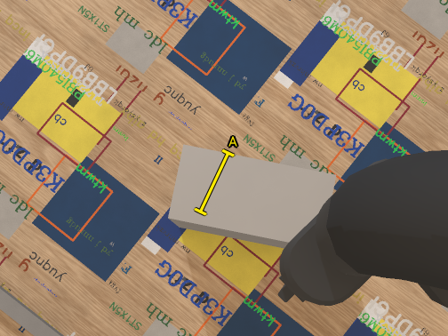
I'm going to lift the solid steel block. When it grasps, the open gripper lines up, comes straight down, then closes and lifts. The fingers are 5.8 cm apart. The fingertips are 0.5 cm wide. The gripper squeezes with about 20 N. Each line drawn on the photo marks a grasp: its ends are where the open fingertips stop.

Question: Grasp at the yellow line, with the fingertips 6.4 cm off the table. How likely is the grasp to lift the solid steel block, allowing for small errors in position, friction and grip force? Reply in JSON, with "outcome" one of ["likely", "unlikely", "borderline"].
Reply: {"outcome": "unlikely"}
